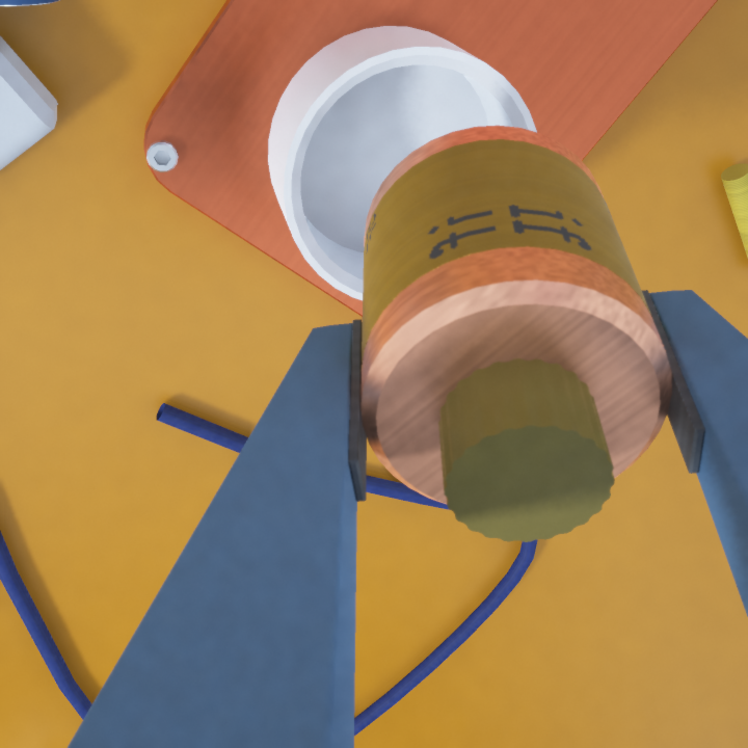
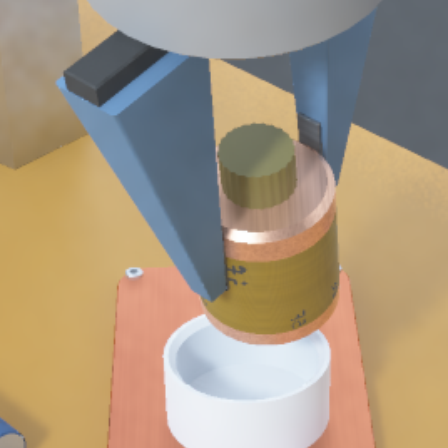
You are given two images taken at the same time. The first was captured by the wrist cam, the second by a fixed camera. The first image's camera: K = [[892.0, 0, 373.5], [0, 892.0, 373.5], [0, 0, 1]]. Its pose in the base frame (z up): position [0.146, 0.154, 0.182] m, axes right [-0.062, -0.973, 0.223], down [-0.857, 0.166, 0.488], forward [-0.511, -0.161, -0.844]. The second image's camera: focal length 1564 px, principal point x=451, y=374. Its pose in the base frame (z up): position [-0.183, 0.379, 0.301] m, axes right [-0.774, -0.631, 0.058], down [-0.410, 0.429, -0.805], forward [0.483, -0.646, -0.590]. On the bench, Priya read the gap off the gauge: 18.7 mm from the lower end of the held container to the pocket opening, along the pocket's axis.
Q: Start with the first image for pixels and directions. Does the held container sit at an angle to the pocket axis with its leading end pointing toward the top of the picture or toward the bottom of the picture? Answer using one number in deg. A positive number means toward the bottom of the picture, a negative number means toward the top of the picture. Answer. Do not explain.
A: -10
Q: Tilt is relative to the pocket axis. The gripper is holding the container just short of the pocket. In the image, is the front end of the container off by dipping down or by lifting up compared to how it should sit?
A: up
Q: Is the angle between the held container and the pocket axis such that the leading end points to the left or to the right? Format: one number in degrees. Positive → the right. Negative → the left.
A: 13
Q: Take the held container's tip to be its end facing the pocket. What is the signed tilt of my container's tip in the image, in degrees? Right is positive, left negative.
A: 13°
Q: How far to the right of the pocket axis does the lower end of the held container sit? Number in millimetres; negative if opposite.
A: 7
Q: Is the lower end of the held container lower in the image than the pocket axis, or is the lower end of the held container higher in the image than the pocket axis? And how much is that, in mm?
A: Lower, 3 mm
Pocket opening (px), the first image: x=415, y=186
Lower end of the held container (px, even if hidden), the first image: x=483, y=233
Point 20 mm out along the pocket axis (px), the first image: x=447, y=223
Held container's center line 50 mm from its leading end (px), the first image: x=519, y=436
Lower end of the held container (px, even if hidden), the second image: x=270, y=295
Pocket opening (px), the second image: x=247, y=353
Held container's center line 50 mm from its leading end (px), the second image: x=258, y=173
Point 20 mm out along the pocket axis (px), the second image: x=246, y=297
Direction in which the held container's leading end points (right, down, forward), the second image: [-0.03, 0.61, 0.79]
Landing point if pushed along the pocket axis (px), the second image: x=271, y=348
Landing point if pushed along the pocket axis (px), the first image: x=450, y=197
